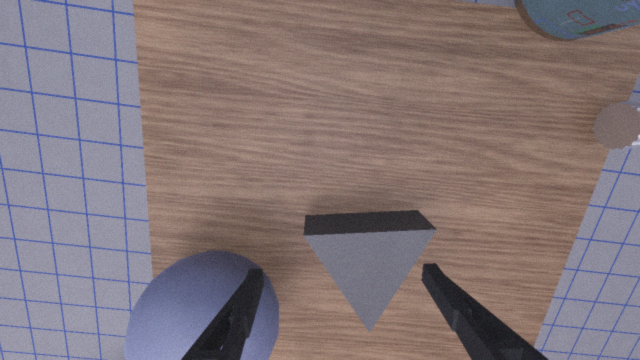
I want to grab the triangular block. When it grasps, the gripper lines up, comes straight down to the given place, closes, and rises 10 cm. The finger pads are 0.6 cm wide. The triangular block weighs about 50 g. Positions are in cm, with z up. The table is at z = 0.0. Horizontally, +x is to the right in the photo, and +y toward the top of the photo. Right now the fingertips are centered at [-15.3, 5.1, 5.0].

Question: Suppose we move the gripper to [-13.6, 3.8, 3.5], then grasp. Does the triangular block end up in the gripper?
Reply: No
